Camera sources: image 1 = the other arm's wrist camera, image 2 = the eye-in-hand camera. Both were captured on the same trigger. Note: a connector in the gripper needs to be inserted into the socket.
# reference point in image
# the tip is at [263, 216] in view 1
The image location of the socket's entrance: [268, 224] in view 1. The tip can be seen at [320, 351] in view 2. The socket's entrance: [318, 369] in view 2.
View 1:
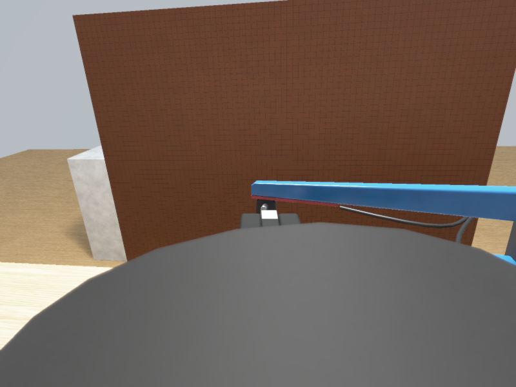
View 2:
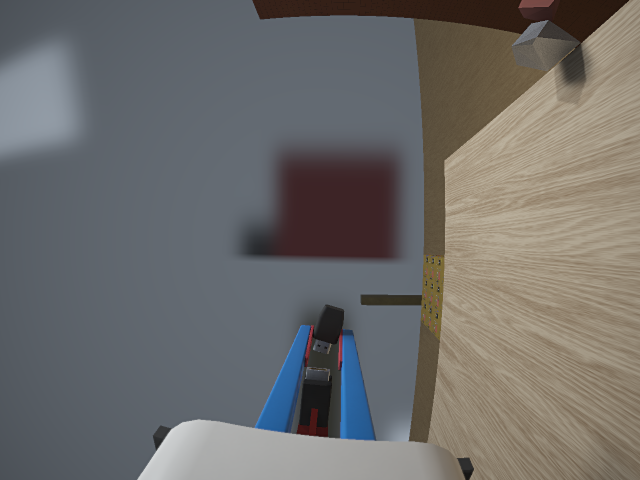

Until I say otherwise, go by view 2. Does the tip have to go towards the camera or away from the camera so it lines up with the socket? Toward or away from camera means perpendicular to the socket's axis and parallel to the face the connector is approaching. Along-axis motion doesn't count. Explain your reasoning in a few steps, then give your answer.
View 2: tip at [320, 351], socket at [318, 369]
View 1: tip at [263, 216], socket at [268, 224]
Let g be the gap along the axis, d the offset away from view 2's camera, and s the offset to the right in view 2
s ≈ 0.2 mm
In view 2 it looks 9.2 mm out along the axis: 0.97 g + 0.24 d = 9.2
In view 1 it looks -1.8 mm across the axis (right is positive): -0.99 d - 0.12 s = -1.8
Solving: g = 9.0 mm, d = 1.8 mm
=> Towards
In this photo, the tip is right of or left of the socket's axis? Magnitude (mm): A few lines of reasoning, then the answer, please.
Tip at [320, 351], socket at [318, 369]
Gap along the axis ≈ 9.1 mm
Pushed straight in, it lands at [318, 368]
Its miss has a component of 0.4 px right
Scale that way ≈ 1.95 px/mm
Offset = 0.4 / 1.95 = 0.2 mm
=> Right, 0.2 mm
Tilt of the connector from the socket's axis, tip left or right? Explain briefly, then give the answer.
Tip at [320, 351]
20 mm back along its center line: [332, 316]
If it were straight, that would be at [324, 313]
The difference has a component of 8.0 px right
At about 1.97 px/mm, that's 8.0 / 1.97 = 4.1 mm
Its back end leans asin(4.1 / 20) = 12° that way, so its tip points left
=> Left
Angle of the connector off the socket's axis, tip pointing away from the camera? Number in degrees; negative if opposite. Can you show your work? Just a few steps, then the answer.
If it were straight, the connector would be seen about 79° from end-on
It's seen about 71° from end-on
Its back end leans 79 - 71 = 8° towards the camera, so its tip points away from the camera
=> 8
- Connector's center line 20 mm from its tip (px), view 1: [268, 208]
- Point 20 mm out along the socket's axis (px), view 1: [266, 206]
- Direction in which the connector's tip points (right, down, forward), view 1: [-0.14, 0.10, -0.99]
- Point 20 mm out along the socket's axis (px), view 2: [322, 331]
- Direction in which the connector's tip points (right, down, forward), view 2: [-0.29, 0.96, 0.02]
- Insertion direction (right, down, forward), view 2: [-0.10, 0.99, -0.13]
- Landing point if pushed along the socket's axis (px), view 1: [264, 225]
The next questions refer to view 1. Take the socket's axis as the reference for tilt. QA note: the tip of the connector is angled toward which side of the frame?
Left
